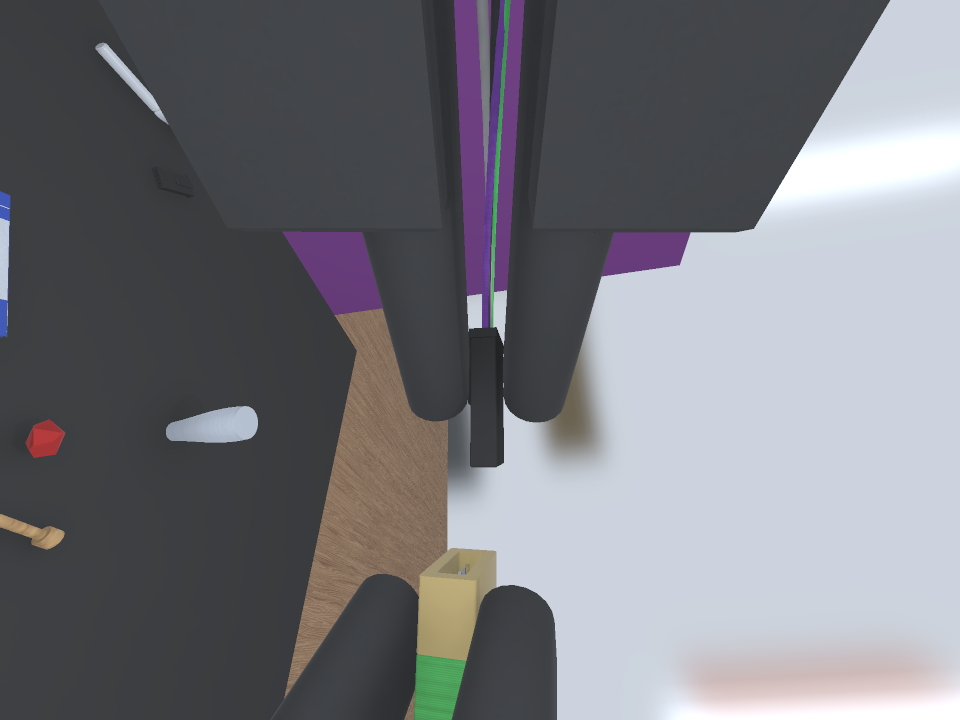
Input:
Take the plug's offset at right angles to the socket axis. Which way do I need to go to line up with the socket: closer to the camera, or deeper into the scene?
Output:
Deeper into the scene.
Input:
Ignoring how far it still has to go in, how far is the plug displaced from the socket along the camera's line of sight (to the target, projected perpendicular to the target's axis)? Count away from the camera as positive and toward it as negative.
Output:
-1.1 mm
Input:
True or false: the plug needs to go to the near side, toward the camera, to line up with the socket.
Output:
False
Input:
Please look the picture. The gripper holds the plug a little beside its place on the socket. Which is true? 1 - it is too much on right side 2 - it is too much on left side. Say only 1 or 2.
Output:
1
